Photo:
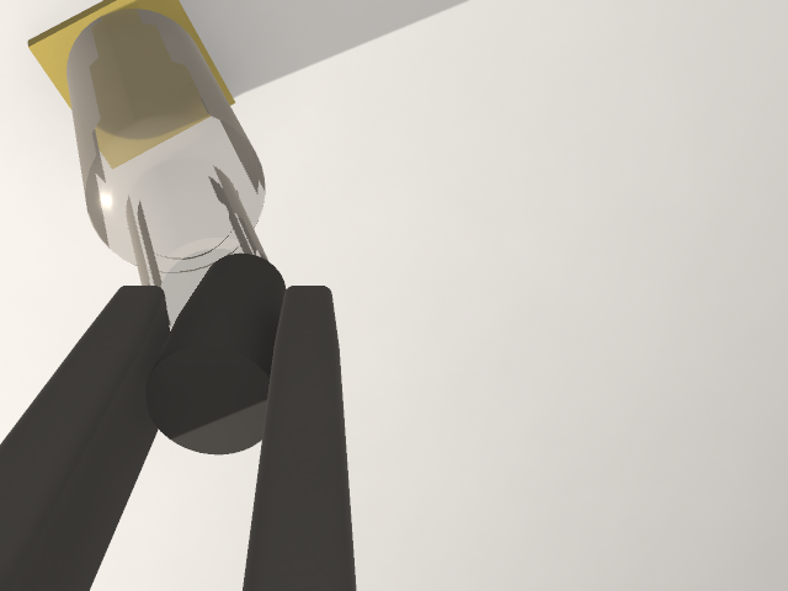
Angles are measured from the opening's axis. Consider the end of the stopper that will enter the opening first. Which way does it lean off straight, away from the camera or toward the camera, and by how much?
Away from the camera, 8°
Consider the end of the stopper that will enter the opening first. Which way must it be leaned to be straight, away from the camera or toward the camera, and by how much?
Toward the camera, 8°
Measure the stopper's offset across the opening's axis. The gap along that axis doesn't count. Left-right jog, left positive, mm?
6 mm
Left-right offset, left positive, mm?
-6 mm
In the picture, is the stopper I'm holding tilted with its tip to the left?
No
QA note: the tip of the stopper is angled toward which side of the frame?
Right
